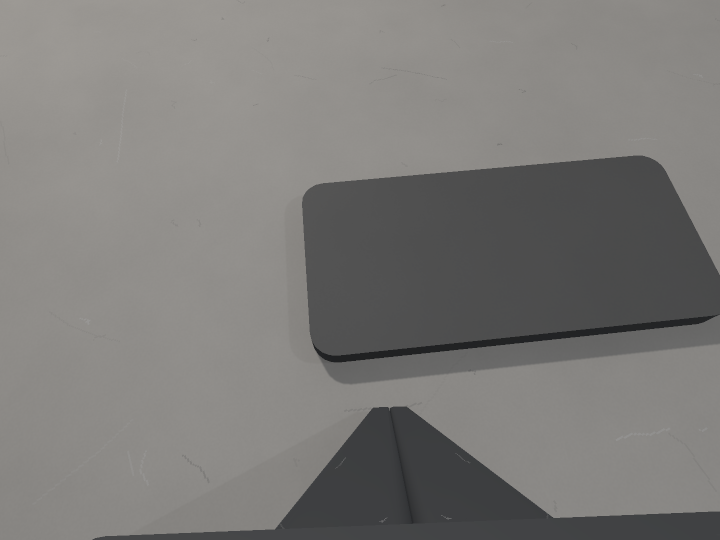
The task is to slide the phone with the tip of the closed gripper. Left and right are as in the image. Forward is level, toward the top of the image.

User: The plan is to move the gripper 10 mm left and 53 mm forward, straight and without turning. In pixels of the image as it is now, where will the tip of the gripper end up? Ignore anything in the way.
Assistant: (359, 266)

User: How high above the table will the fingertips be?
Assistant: 4 mm

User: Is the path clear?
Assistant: No
